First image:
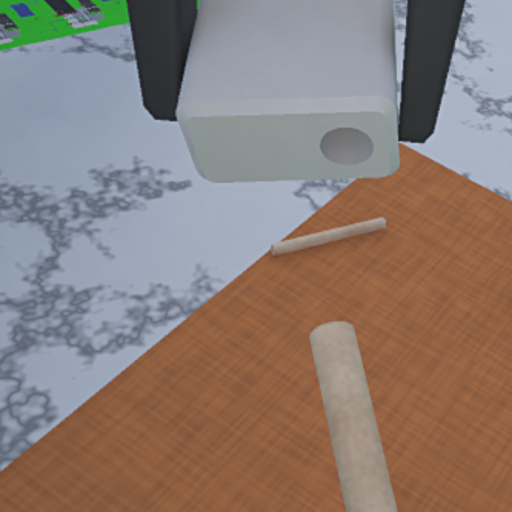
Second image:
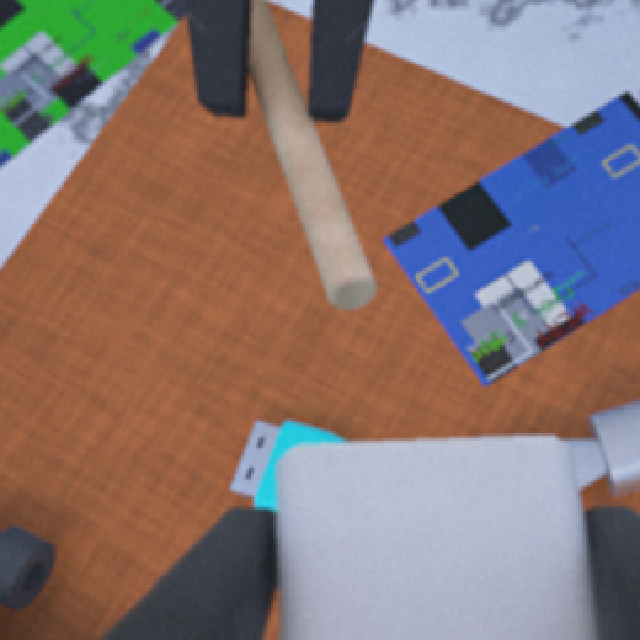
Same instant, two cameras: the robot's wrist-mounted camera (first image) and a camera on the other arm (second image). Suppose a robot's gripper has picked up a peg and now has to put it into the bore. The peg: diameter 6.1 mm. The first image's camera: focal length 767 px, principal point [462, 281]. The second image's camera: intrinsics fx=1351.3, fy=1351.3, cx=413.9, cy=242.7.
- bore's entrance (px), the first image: [346, 146]
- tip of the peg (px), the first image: [331, 329]
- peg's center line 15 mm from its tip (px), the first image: [354, 434]
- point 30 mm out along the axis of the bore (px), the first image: [342, 317]
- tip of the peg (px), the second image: [353, 295]
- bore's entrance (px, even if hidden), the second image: [347, 469]
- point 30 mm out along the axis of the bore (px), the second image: [334, 237]
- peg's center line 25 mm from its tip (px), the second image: [304, 162]
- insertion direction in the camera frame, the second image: [0.08, 0.83, -0.55]
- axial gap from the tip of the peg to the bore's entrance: 27 mm
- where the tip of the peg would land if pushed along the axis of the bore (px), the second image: [366, 498]
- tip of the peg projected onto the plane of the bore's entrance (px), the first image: [336, 184]
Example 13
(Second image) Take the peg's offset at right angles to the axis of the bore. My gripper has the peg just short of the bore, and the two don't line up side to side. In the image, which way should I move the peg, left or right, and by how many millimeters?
Left, 2 mm
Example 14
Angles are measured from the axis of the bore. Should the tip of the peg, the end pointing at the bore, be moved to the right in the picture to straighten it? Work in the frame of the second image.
No
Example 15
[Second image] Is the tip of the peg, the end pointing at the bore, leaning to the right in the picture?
Yes
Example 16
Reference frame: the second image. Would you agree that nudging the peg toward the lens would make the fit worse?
No
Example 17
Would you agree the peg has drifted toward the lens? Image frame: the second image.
No
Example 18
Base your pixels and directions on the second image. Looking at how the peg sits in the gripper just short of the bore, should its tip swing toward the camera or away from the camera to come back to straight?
Its tip should swing 10° away from the camera.
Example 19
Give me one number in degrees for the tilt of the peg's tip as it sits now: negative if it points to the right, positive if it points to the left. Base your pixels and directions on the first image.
+13°
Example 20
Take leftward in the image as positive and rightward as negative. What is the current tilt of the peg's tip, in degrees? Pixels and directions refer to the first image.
13°
